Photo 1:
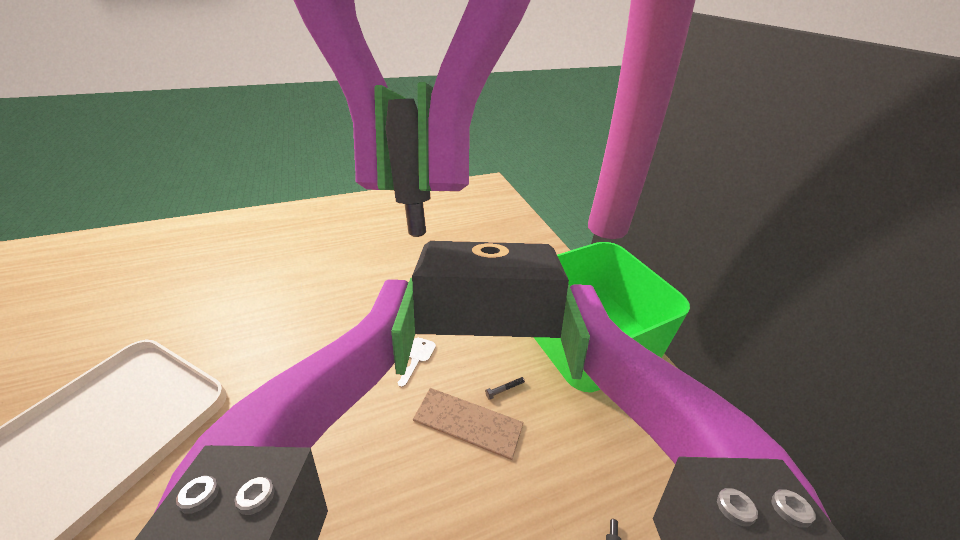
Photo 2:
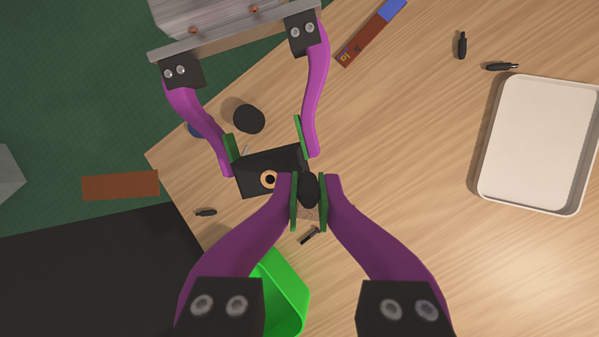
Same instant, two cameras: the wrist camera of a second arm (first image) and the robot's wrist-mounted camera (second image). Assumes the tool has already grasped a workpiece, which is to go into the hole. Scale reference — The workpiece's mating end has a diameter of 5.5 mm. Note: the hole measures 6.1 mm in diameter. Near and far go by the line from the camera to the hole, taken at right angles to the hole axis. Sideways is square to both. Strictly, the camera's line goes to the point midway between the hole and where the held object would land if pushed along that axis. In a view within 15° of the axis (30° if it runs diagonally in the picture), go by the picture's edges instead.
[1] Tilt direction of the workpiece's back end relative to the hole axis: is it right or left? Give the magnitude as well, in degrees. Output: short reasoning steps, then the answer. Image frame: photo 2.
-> Tip at (307, 174)
30 mm back along its center line: (308, 194)
If it were straight, that would be at (303, 194)
The difference has a component of 4.6 px right
At about 2.28 px/mm, that's 4.6 / 2.28 = 2.0 mm
Its back end leans asin(2.0 / 30) = 4° that way, so its tip points left
=> right, 4°
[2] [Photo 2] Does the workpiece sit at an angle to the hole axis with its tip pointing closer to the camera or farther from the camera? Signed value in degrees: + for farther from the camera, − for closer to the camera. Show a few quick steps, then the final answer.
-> Tip at (307, 174)
30 mm back along its center line: (308, 194)
If it were straight, that would be at (303, 194)
The difference has a component of 2.3 px closer to the camera
At about 2.14 px/mm, that's 2.3 / 2.14 = 1.1 mm
Its back end leans asin(1.1 / 30) = 2° that way, so its tip points farther from the camera
=> 2
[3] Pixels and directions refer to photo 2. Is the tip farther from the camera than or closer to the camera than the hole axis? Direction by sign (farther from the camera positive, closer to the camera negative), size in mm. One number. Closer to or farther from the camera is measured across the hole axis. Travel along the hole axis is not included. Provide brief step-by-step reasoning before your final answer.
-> Photo 2: tip at (307, 174), hole at (270, 179)
Photo 1: tip at (417, 235), hole at (490, 250)
Let g be the gap along the axis, d the offset away from photo 2's camera, and s the offset to the right in photo 2
s ≈ 18.3 mm
In photo 2 it looks -13.4 mm out along the axis: 0.37 g + 0.91 d - 0.16 s = -13.4
In photo 1 it looks 3.8 mm out along the axis: 0.93 g + 0.3 d + 0.22 s = 3.8
Solving: g = 4.0 mm, d = -13.1 mm
=> -13.1
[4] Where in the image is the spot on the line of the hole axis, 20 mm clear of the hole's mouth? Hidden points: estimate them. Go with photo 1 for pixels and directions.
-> (493, 185)
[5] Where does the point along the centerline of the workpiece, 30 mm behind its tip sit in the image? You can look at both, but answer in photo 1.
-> (405, 130)
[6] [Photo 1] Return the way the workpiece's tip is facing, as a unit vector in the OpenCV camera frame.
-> [0.05, 0.91, 0.41]
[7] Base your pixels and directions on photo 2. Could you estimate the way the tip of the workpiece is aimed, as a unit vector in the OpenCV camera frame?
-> [0.01, -0.26, 0.96]
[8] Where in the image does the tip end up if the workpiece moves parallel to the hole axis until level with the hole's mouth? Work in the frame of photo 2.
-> (307, 172)
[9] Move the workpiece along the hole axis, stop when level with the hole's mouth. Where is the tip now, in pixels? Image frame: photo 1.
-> (418, 247)
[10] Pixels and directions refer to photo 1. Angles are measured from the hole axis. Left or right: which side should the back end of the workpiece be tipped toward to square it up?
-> Right
